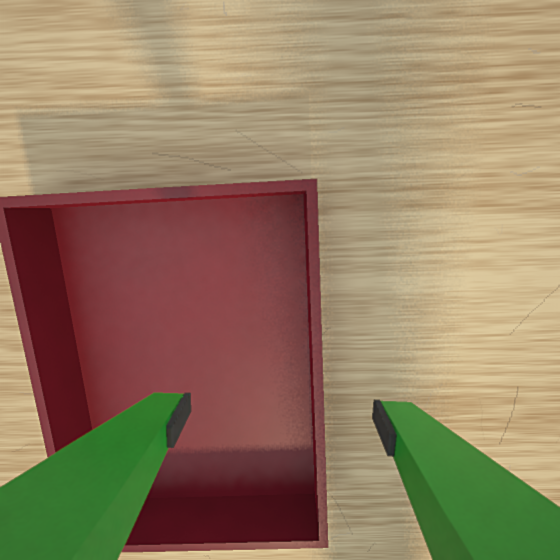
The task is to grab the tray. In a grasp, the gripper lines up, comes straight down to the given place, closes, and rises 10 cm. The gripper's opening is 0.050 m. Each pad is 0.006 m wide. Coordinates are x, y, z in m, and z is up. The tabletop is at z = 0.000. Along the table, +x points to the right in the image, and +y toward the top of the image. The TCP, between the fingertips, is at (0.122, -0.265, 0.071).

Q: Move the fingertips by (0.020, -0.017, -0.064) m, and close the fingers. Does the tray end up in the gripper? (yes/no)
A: yes

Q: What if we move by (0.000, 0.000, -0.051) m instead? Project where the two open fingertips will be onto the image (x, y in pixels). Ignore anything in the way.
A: (224, 335) and (342, 339)

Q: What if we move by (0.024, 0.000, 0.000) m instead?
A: (277, 402) and (459, 409)

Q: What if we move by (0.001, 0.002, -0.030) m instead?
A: (217, 350) and (355, 355)

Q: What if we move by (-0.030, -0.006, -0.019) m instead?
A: (119, 386) and (266, 391)
